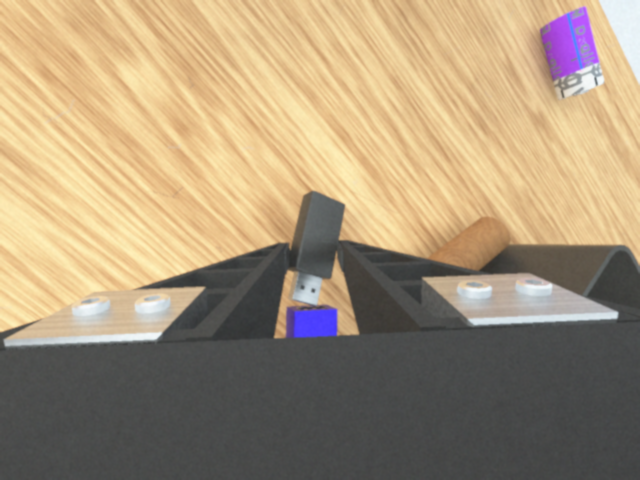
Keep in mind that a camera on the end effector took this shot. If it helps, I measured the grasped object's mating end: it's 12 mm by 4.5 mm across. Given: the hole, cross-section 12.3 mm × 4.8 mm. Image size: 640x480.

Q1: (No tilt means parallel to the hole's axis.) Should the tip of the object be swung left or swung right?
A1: It should be swung right.
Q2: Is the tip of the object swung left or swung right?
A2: It's swung left.
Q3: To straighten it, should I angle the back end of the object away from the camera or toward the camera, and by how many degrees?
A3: Toward the camera, 14 degrees
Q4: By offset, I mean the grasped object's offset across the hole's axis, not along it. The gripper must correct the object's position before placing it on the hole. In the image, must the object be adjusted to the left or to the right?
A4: To the right
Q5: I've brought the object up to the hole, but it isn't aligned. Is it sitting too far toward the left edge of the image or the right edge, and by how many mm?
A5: The left edge, 4 mm
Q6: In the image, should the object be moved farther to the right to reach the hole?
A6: Yes
